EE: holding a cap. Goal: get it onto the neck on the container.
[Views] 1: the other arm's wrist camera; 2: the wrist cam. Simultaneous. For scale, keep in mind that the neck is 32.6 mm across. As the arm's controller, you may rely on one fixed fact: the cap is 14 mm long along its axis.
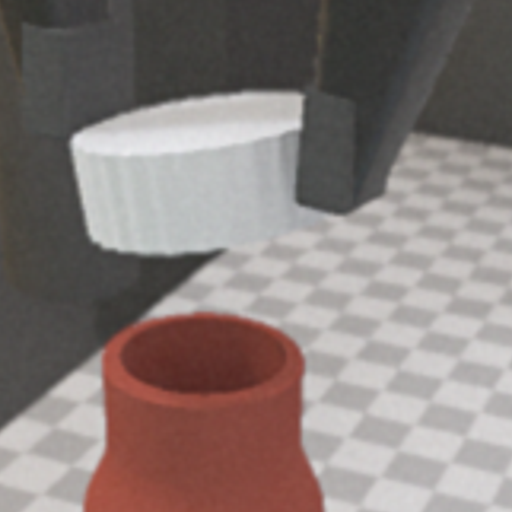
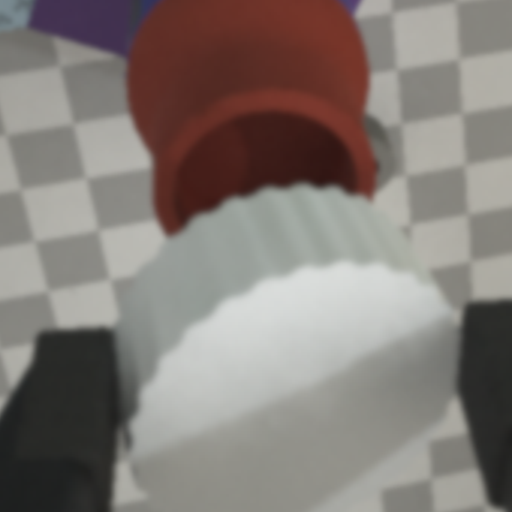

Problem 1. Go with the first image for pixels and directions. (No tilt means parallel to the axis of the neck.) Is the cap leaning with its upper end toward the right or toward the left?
Its upper end is leaning toward the left.
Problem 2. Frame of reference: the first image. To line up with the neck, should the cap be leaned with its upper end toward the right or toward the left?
Its upper end should be leaned toward the right.
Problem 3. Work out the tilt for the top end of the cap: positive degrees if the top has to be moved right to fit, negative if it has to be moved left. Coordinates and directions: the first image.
+9°
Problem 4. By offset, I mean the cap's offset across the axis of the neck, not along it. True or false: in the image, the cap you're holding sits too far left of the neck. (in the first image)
False
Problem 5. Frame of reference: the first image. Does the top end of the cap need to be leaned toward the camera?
Yes
